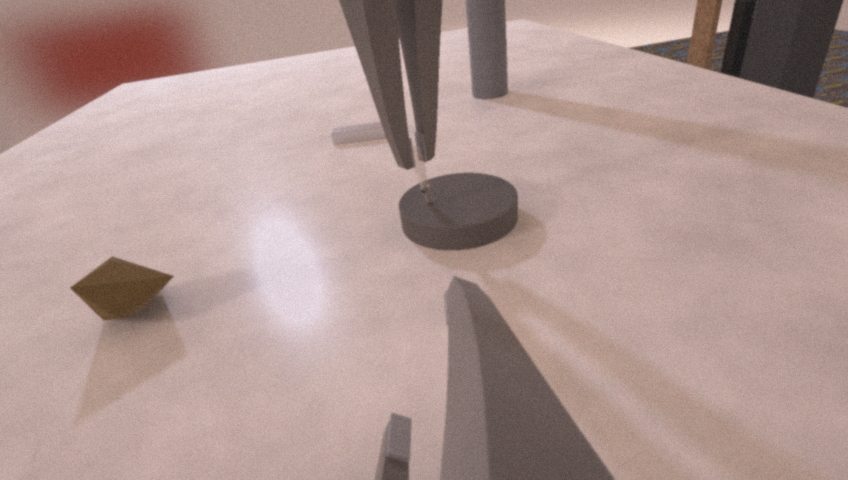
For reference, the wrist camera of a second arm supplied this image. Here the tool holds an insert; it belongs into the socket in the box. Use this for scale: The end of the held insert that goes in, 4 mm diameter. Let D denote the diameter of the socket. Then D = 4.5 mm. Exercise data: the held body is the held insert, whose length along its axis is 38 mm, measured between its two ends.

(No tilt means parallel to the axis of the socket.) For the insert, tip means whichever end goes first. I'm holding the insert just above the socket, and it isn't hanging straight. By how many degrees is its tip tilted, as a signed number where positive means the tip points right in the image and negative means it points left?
7°
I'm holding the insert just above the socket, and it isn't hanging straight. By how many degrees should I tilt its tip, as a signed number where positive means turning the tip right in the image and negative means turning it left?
-7°
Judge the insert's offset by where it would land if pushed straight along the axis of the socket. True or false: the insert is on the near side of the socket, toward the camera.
True
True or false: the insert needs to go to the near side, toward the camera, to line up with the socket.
False
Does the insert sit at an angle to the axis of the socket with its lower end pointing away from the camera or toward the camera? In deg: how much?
3 degrees away
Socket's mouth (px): (429, 203)
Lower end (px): (430, 204)
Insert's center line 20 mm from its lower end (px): (422, 176)
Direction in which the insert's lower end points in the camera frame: [0.24, 0.79, 0.56]
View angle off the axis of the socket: 63 degrees
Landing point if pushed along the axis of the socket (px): (430, 205)
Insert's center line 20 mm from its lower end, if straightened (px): (426, 174)
